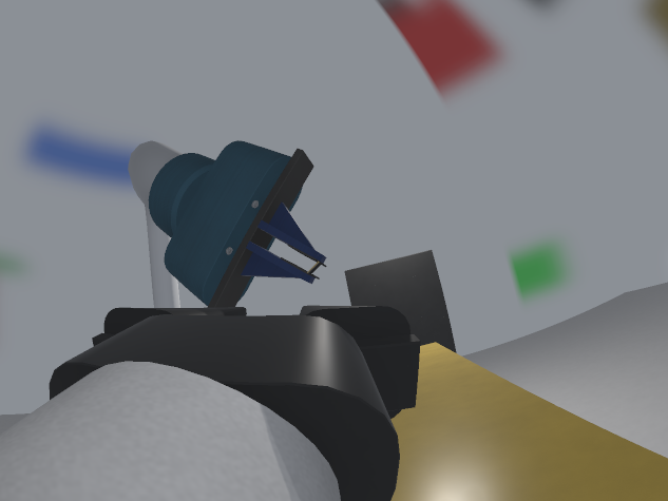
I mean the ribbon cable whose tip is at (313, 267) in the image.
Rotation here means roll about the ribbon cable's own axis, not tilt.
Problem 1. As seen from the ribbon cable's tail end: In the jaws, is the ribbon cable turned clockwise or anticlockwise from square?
anticlockwise
